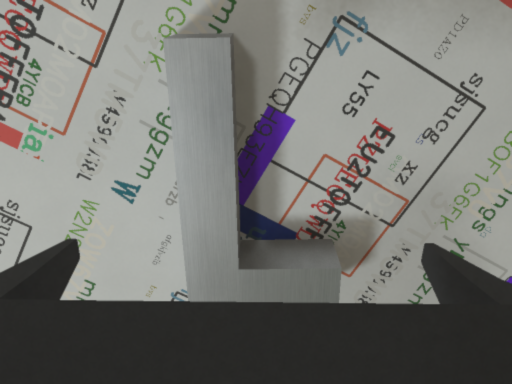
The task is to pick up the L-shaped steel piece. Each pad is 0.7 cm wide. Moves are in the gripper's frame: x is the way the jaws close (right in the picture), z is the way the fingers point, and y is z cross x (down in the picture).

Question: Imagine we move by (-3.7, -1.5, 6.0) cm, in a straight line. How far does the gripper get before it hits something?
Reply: All the way
